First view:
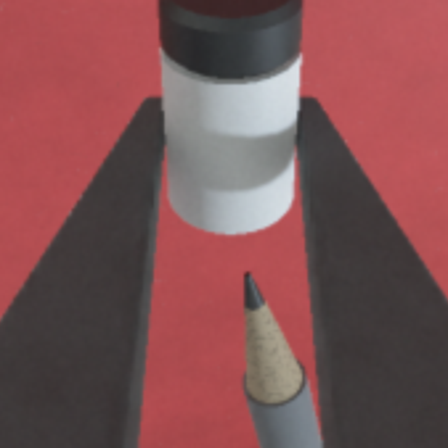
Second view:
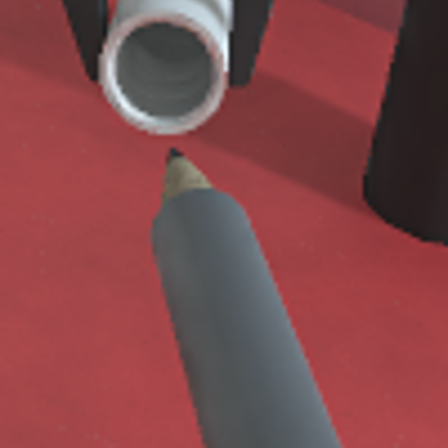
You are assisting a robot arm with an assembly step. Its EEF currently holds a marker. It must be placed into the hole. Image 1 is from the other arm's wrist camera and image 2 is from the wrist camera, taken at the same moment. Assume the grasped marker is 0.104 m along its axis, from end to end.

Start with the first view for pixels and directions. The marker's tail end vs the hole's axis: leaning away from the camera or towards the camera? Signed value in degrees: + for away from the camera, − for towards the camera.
-2.1

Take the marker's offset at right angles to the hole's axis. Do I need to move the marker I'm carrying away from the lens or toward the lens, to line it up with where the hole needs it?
I need to move it toward the lens.

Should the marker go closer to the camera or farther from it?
Closer

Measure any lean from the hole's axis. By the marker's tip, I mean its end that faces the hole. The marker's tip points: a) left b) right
a

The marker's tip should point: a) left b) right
b

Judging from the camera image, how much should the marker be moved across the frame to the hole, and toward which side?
3 mm toward the left

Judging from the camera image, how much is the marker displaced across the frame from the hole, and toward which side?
3 mm toward the right

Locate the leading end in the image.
(247, 274)

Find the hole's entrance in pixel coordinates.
(230, 190)

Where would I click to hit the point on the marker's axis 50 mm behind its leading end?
(289, 438)

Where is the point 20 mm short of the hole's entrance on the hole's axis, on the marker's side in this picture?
(230, 274)

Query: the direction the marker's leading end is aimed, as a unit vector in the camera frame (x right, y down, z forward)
[-0.19, -0.83, -0.53]

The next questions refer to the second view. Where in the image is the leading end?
(172, 151)

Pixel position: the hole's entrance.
(163, 73)

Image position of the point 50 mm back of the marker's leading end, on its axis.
(223, 303)

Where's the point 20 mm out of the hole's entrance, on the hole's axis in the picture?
(153, 121)

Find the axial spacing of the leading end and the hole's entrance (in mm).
23 mm

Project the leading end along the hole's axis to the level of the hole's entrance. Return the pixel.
(182, 93)

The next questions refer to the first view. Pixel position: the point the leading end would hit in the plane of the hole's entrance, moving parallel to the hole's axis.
(248, 178)

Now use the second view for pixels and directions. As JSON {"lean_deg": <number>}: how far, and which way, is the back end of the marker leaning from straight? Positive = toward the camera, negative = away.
{"lean_deg": 4.4}

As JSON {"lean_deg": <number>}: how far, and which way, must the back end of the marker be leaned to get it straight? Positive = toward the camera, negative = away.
{"lean_deg": -4.4}
